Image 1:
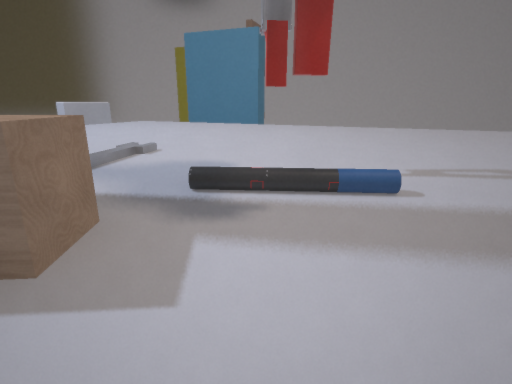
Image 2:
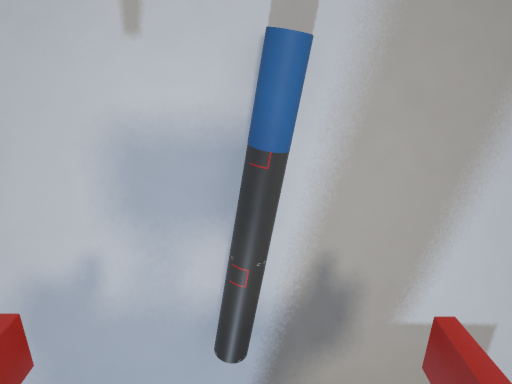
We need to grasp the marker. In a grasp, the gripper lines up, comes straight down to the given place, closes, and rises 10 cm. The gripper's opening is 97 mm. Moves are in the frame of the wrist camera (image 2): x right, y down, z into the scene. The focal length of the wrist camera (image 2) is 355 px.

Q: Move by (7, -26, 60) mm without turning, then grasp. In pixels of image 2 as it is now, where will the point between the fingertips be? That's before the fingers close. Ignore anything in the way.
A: (256, 218)

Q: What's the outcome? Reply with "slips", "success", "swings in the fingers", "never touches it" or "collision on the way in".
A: success
